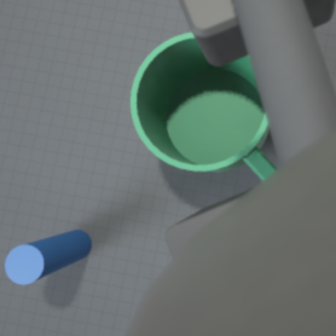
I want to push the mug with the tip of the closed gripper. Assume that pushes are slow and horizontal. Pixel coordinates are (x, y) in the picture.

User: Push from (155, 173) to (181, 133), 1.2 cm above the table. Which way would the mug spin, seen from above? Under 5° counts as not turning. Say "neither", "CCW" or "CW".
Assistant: CW
